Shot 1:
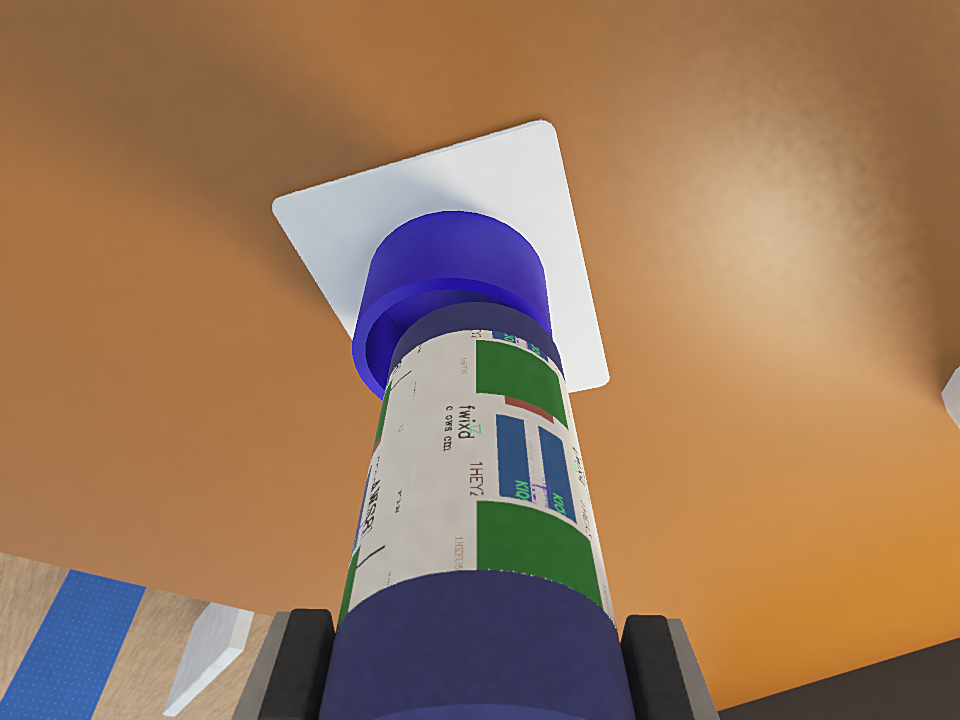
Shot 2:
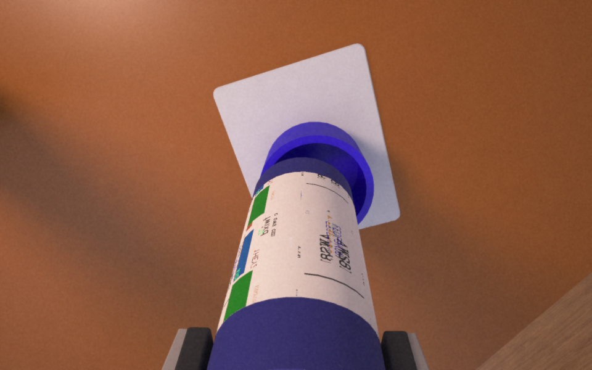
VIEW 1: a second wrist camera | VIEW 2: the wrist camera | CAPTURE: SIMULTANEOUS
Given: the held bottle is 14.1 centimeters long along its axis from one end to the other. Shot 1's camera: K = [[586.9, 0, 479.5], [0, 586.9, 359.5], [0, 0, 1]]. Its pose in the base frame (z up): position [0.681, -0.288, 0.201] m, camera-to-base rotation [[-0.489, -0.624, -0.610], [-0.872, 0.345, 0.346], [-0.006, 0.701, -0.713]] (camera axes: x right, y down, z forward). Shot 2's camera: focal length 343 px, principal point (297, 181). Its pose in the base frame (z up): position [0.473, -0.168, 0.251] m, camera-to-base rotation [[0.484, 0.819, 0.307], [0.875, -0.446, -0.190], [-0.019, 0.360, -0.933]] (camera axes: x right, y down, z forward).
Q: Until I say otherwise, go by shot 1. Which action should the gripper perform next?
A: Tilt the held bottle's back end 9 degrees away from the viewer, pivoting on its leading end. Move the held bottle 9 mm to the left and 2 mm away from the viewer. Then push it straight in.
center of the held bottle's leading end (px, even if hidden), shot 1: (476, 373)
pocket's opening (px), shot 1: (453, 359)
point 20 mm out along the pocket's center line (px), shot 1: (451, 399)
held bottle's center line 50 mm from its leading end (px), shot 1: (476, 475)
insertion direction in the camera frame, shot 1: [0.01, -0.70, 0.71]
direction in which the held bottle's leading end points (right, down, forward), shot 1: [-0.01, -0.57, 0.82]
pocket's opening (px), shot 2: (316, 191)
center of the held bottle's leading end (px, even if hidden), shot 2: (302, 199)
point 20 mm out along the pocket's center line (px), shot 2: (317, 204)
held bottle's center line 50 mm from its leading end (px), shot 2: (300, 254)
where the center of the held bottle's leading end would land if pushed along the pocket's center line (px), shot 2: (302, 194)
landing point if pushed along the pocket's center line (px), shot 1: (476, 356)
